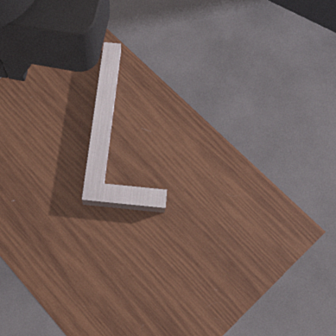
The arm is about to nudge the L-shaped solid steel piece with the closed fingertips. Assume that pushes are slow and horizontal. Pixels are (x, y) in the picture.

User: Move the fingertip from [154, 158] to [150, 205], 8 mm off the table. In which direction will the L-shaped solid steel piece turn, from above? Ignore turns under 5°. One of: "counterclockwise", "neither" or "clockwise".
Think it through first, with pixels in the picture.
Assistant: In the picture, it goes mostly down.
The center of mass is at [110, 139].
The push's line passes right of the center of mass.
Pushing down, right of the center of mass, turns it clockwise.
Answer: clockwise
